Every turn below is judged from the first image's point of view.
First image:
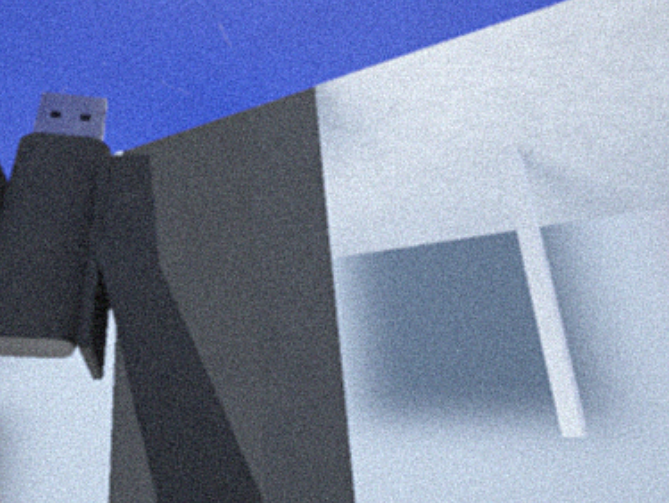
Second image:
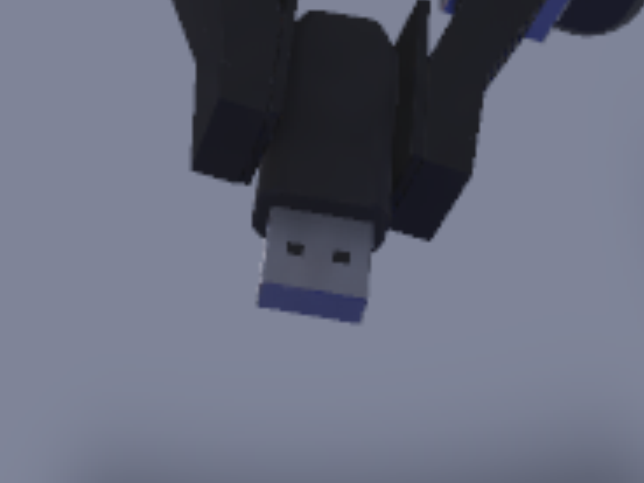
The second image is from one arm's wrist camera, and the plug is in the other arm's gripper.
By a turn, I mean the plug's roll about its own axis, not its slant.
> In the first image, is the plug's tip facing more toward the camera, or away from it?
away

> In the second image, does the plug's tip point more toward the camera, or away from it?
toward

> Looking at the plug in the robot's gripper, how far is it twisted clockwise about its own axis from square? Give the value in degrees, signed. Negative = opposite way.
9.9

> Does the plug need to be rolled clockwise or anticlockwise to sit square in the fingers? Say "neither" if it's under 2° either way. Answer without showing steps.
anticlockwise
